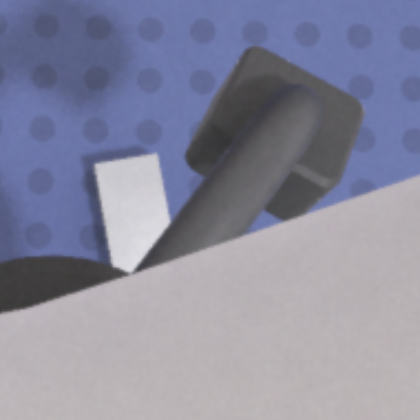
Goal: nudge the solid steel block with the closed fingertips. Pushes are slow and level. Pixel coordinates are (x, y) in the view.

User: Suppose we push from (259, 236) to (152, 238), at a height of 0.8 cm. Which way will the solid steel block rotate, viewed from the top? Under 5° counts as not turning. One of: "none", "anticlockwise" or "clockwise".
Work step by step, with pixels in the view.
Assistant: In the view, it goes mostly left.
The center of mass is at (135, 220).
The push's line passes below the center of mass.
Pushing left, below the center of mass, turns it clockwise.
Answer: clockwise
